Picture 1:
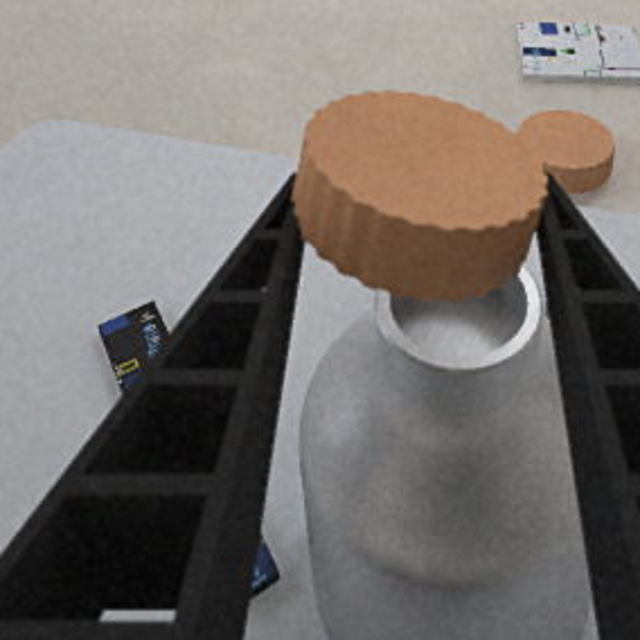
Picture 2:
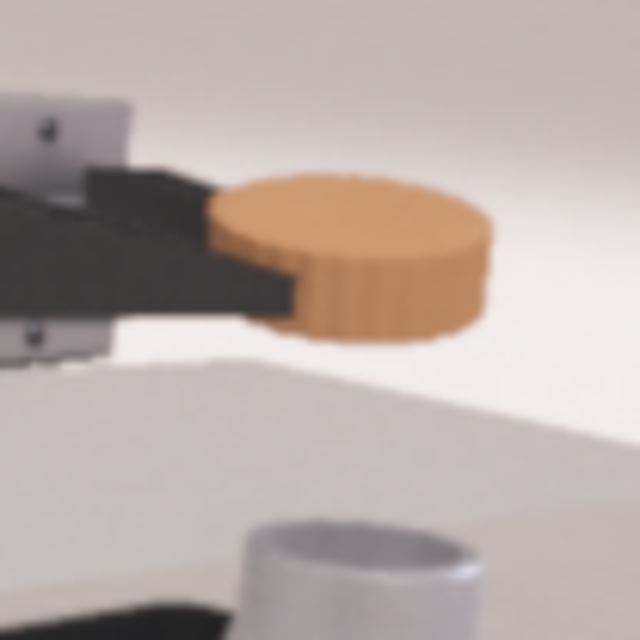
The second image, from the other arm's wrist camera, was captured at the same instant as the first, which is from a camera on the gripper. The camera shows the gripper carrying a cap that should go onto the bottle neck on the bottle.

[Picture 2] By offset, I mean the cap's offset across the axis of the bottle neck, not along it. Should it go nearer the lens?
Yes

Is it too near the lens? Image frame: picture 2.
No

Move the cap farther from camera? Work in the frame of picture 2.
No

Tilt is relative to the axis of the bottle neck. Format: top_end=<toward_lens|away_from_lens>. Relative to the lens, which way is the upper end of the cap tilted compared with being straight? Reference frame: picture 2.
top_end=toward_lens

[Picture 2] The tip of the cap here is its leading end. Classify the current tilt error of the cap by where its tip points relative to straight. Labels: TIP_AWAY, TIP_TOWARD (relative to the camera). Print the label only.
TIP_AWAY

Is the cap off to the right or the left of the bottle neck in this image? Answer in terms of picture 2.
The left
